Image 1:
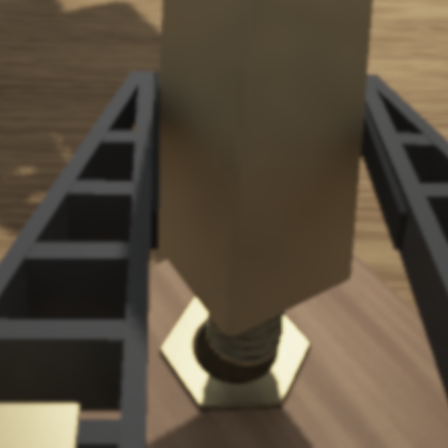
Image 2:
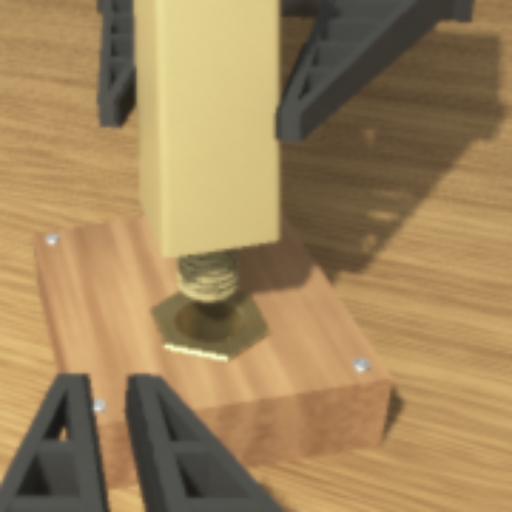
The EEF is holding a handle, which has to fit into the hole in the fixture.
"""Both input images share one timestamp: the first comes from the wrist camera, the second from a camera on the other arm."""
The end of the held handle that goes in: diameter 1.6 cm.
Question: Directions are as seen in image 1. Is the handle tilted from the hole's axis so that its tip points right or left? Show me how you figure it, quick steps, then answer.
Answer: Tip at (244, 334)
50 mm back along its center line: (256, 131)
If it were straight, that would be at (247, 132)
The difference has a component of 9.3 px right
At about 5.56 px/mm, that's 9.3 / 5.56 = 1.7 mm
Its back end leans asin(1.7 / 50) = 2° that way, so its tip points left
So: Left
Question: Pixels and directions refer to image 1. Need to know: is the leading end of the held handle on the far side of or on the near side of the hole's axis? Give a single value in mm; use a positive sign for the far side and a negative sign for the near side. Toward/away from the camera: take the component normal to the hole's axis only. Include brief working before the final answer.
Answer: Image 1: tip at (244, 334), hole at (235, 345)
Image 2: tip at (208, 284), hole at (208, 318)
Let g be the gap along the axis, d the offset away from image 1's camera, and s the offset to the right in image 1
s ≈ 1.8 mm
In image 1 it looks 2.1 mm out along the axis: 0.65 g + 0.76 d - 0.01 s = 2.1
In image 2 it looks 9.0 mm out along the axis: 0.76 g - 0.61 d + 0.2 s = 9.0
Solving: g = 8.1 mm, d = -4.1 mm
So: -4.1
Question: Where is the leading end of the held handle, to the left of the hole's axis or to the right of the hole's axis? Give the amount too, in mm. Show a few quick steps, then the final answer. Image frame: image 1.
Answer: Tip at (244, 334), hole at (235, 345)
Gap along the axis ≈ 8.1 mm
Pushed straight in, it lands at (243, 362)
Its miss has a component of 8.8 px right
Scale that way ≈ 4.77 px/mm
Offset = 8.8 / 4.77 = 1.8 mm
So: 1.8 mm right
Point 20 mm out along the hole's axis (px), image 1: (235, 274)
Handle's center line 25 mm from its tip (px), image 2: (206, 204)
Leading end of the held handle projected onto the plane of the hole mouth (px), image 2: (207, 307)
